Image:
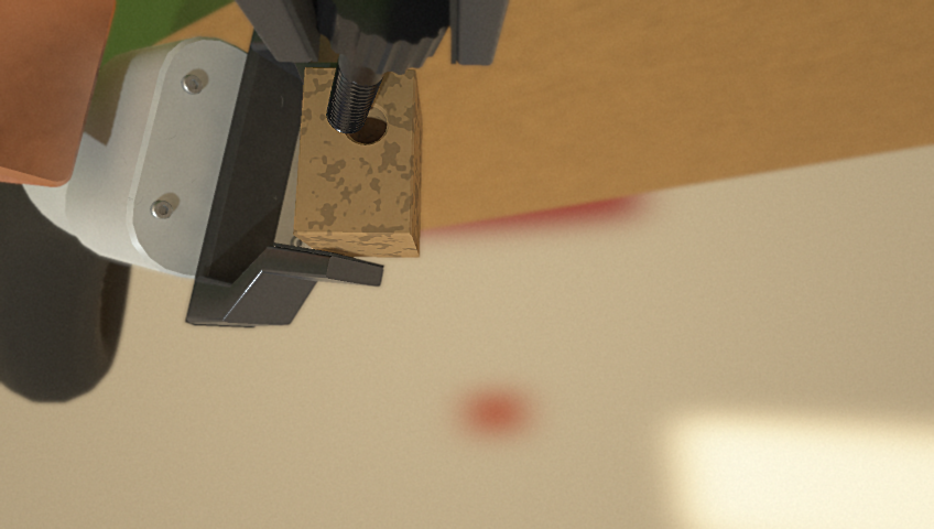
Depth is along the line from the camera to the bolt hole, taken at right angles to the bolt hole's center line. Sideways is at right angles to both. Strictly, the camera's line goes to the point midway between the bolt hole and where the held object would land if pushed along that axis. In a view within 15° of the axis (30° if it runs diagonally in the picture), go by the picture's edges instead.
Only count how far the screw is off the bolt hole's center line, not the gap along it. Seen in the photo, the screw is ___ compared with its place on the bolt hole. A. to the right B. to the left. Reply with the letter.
B
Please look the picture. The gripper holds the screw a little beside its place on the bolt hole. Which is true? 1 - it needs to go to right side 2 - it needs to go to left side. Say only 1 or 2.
1
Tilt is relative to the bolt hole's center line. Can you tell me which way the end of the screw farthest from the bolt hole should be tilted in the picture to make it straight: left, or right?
Left
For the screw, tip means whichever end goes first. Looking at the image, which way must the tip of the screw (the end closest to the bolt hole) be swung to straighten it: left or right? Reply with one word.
right
